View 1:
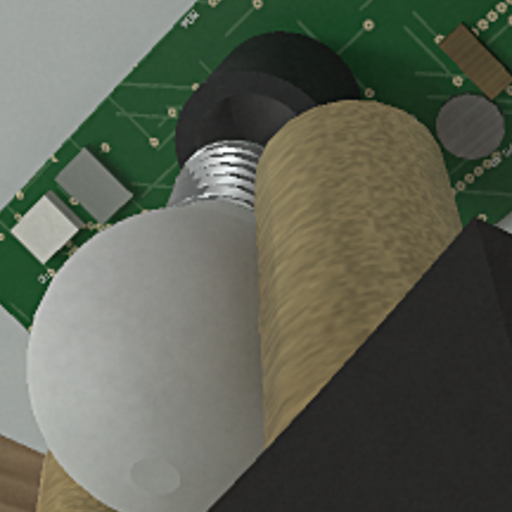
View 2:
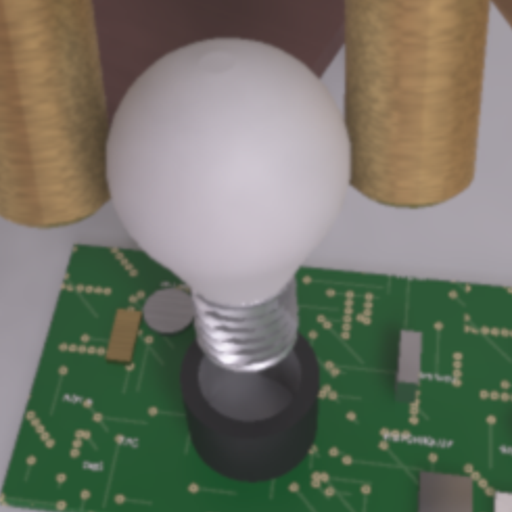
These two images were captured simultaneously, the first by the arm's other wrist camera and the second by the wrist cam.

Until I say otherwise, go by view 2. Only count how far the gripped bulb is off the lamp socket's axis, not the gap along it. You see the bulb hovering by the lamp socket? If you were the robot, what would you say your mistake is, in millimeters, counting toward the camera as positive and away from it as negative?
-0.9 mm
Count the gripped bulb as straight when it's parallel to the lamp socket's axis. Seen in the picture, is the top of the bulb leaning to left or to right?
left
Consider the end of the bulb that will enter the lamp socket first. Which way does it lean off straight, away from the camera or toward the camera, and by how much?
Toward the camera, 9°
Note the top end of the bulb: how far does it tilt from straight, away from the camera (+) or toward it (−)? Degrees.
9°
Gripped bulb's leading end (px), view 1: [238, 192]
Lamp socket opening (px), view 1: [254, 152]
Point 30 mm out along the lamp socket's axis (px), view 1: [148, 305]
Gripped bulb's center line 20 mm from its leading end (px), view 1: [202, 316]
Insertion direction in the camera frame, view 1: [0.30, -0.36, 0.88]
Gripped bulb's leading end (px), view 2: [248, 333]
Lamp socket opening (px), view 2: [249, 374]
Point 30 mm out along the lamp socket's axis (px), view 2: [240, 228]
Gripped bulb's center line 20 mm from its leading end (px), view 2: [233, 209]
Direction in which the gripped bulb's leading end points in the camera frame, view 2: [0.09, 0.69, 0.71]
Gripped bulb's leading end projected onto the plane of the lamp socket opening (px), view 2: [250, 367]
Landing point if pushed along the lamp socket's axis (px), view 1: [261, 157]
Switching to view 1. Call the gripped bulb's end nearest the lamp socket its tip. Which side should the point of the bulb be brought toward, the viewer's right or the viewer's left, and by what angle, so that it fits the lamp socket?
The viewer's right, 9°
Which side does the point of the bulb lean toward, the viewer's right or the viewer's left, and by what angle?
The viewer's left, 9°
